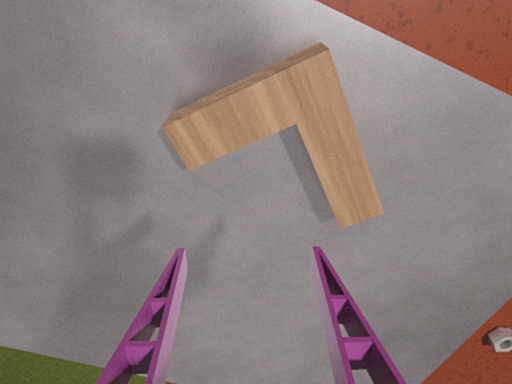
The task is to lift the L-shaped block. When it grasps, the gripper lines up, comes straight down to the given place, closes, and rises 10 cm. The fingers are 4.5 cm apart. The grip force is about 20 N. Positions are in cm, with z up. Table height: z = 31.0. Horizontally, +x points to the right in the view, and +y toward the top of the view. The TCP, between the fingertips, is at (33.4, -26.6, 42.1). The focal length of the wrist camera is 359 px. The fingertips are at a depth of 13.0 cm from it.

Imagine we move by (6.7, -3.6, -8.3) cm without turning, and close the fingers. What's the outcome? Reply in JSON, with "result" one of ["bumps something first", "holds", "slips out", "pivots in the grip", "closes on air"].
{"result": "closes on air"}
